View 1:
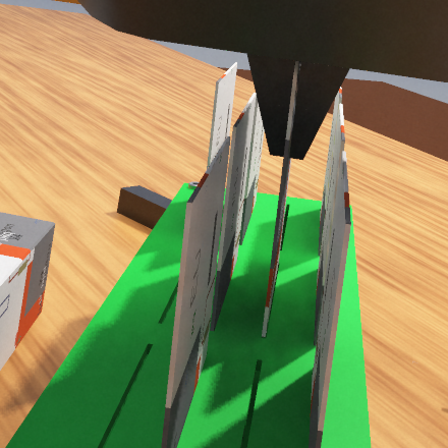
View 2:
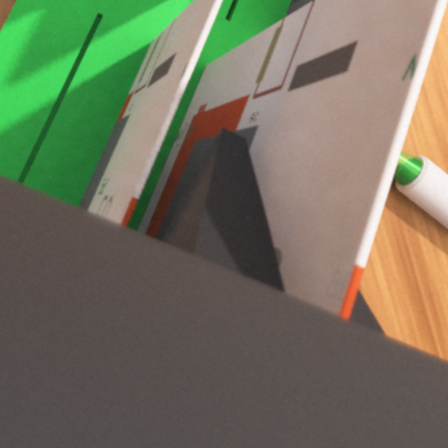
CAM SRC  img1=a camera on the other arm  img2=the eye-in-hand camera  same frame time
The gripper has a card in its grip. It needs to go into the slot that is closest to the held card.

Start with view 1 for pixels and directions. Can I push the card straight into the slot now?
Yes. It's lined up and straight, so guide it straight in.
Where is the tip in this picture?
(271, 295)
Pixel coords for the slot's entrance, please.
(271, 296)
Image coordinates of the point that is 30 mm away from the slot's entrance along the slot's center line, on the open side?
(284, 191)
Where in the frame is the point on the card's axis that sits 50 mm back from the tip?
(292, 119)
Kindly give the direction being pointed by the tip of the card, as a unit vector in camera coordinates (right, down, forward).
[-0.11, 0.98, 0.16]
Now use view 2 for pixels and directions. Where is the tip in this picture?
(159, 181)
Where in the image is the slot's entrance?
(160, 182)
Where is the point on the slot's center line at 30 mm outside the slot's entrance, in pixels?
(200, 180)
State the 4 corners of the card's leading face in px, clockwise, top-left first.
(203, 71), (207, 73), (111, 304), (107, 302)
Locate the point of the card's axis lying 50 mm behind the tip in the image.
(242, 178)
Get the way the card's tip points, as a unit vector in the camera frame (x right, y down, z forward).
[-0.30, 0.17, 0.94]
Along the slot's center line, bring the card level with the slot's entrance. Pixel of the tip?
(159, 181)
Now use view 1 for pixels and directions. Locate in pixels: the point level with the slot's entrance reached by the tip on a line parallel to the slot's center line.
(270, 296)
